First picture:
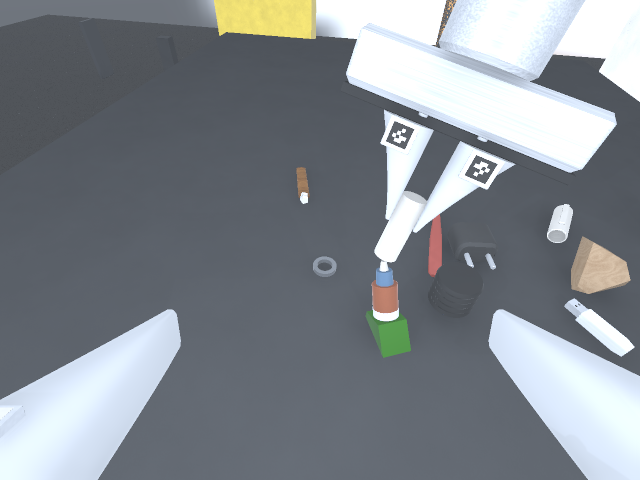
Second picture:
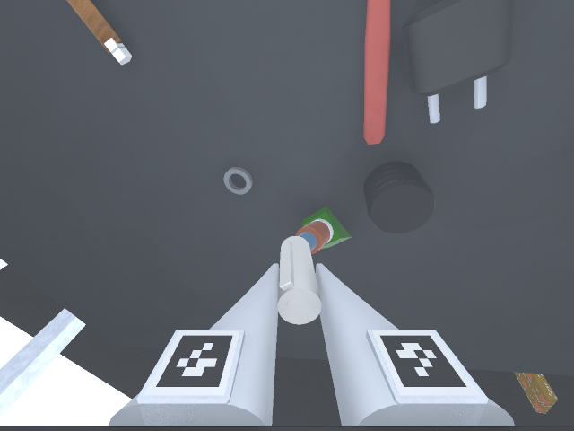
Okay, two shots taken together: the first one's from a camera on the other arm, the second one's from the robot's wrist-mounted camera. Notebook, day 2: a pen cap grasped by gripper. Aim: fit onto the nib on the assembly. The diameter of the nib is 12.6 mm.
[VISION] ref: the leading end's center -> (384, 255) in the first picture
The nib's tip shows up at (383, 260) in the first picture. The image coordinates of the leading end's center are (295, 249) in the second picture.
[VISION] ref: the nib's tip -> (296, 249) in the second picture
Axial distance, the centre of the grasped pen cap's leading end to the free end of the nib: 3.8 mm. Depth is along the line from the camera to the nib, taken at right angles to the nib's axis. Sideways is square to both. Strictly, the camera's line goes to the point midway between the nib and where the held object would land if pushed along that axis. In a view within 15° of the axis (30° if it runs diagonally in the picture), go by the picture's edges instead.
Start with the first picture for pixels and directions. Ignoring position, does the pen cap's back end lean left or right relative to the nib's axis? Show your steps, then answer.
Leading end at (384, 255)
30 mm back along its center line: (403, 219)
If it were straight, that would be at (383, 213)
The difference has a component of 19.7 px right
At about 1.53 px/mm, that's 19.7 / 1.53 = 12.9 mm
Its back end leans asin(12.9 / 30) = 25° that way, so its leading end points left
Answer: Right
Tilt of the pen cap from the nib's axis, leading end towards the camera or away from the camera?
Away
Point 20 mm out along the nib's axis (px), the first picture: (382, 233)
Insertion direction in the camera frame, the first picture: [0.09, 0.95, 0.28]
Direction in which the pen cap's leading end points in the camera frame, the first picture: [-0.31, 0.81, 0.50]
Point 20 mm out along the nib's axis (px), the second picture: (280, 261)
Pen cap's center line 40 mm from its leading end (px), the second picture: (298, 294)
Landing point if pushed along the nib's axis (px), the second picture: (298, 247)
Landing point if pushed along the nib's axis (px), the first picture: (385, 260)
